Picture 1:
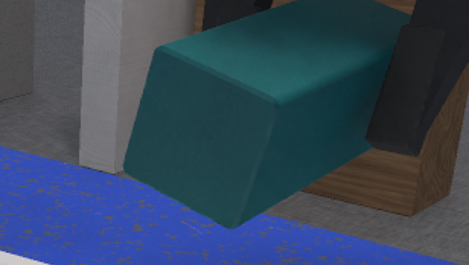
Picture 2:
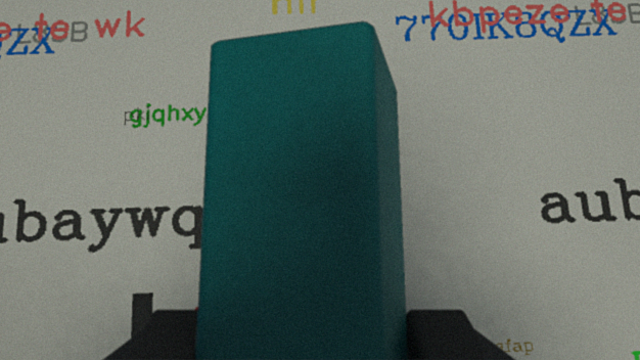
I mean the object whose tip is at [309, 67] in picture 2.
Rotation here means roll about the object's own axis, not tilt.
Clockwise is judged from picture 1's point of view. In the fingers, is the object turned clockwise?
yes
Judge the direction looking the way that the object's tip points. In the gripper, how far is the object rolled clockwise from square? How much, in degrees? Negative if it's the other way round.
-14.7
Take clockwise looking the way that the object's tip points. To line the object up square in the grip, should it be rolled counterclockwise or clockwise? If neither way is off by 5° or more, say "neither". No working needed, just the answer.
clockwise
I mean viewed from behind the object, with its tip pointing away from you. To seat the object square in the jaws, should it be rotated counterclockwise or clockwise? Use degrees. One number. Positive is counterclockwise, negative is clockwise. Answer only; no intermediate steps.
-14.7
